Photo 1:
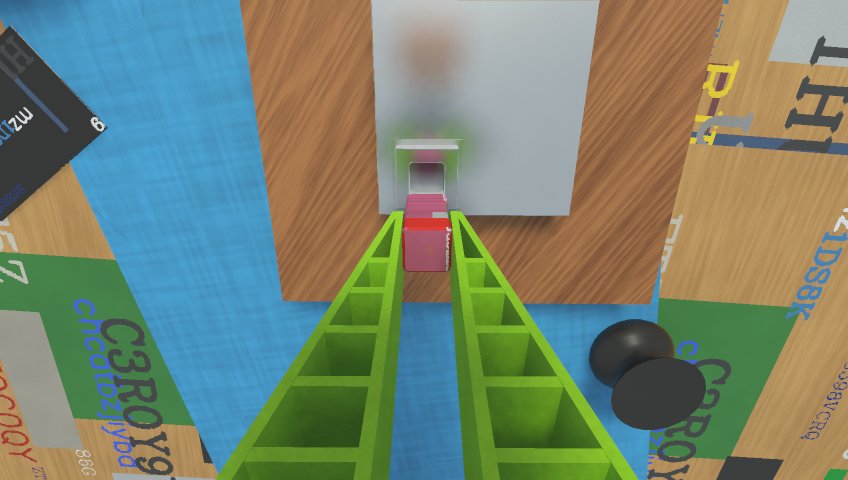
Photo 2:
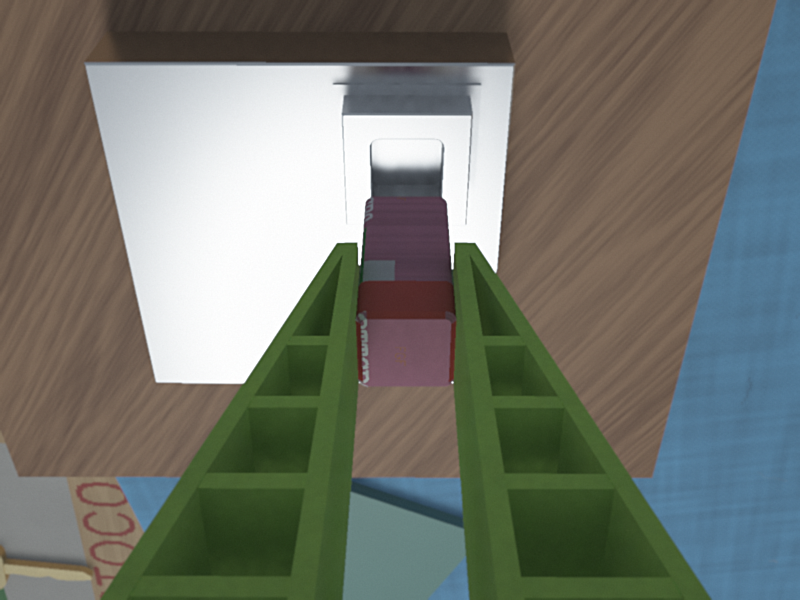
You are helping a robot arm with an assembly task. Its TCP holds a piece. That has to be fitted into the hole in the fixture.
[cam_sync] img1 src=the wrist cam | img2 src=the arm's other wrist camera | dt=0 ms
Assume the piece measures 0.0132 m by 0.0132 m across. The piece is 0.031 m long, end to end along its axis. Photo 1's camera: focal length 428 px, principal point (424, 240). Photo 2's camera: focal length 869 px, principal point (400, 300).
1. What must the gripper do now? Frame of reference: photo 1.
Move the piece 4.0 mm toward the camera. Then push it straight in.
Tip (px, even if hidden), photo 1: (426, 212)
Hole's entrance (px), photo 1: (426, 180)
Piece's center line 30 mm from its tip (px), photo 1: (426, 249)
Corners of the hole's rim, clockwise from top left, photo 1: (409, 162), (444, 162), (443, 197), (409, 196)
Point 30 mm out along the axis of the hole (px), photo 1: (426, 204)
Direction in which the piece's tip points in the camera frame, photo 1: [0.01, -0.39, 0.92]
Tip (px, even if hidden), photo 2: (406, 229)
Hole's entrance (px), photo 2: (406, 172)
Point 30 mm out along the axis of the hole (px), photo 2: (407, 262)
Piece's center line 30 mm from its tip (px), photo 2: (406, 349)
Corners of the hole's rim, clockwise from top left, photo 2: (370, 140), (443, 140), (441, 203), (371, 203)
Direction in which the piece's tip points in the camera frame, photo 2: [0.01, -0.60, 0.80]
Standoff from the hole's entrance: 26.4 mm
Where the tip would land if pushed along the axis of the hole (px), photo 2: (405, 153)
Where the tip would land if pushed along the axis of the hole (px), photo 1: (427, 190)
